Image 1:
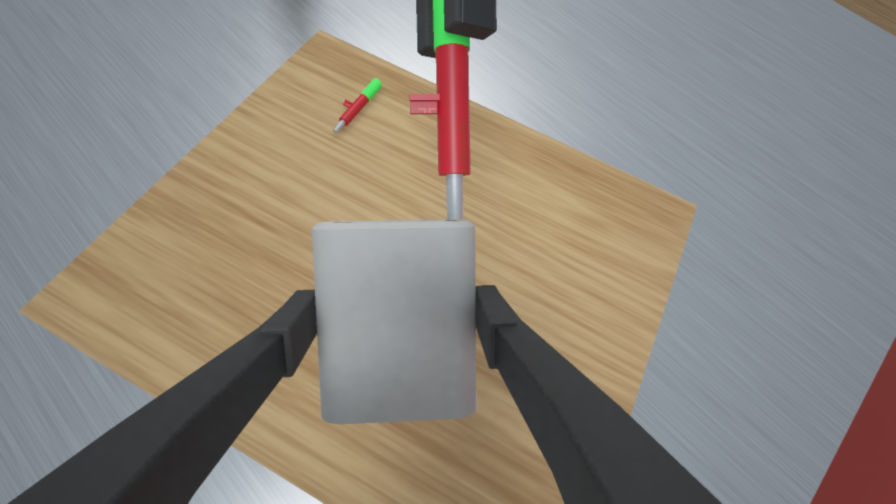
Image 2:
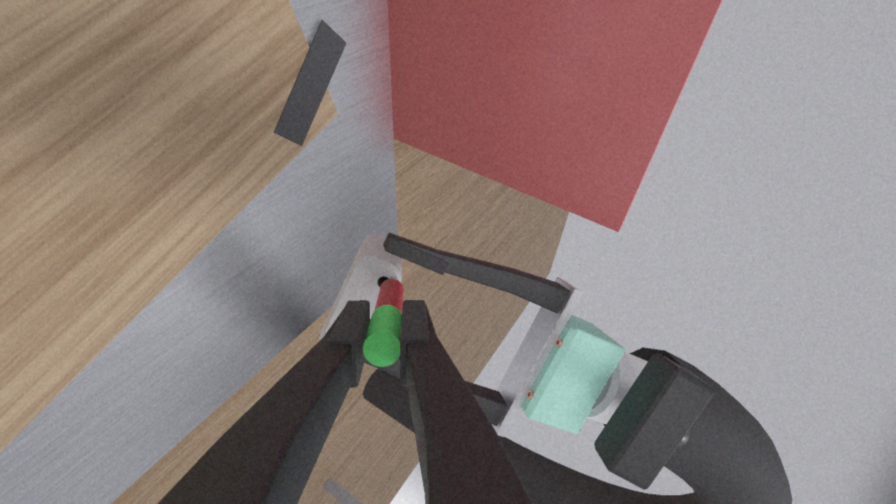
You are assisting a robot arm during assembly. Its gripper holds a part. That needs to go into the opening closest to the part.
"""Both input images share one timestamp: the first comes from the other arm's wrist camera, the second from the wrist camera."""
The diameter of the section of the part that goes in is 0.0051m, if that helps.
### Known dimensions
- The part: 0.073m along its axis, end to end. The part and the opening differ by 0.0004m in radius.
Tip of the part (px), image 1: [455, 219]
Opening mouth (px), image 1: [447, 220]
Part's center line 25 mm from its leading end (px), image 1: [453, 136]
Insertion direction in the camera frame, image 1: [0.01, 0.99, 0.11]
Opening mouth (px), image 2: [383, 282]
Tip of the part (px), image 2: [393, 281]
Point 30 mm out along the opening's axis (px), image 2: [380, 303]
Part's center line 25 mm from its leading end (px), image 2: [390, 298]
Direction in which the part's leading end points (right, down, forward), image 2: [-0.09, -0.21, 0.97]
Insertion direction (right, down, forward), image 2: [-0.12, -0.21, 0.97]
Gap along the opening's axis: 0.5 mm
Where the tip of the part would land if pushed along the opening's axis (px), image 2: [393, 281]
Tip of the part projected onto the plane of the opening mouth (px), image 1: [455, 221]
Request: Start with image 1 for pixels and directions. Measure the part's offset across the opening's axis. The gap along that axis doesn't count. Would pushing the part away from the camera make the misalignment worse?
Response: No
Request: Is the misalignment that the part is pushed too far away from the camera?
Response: No
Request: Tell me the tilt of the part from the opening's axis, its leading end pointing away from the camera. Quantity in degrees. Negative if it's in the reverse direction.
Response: -1
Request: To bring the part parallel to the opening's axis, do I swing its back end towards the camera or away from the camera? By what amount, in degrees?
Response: 1 deg towards
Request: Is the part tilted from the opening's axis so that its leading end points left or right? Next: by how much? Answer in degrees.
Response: 0 deg
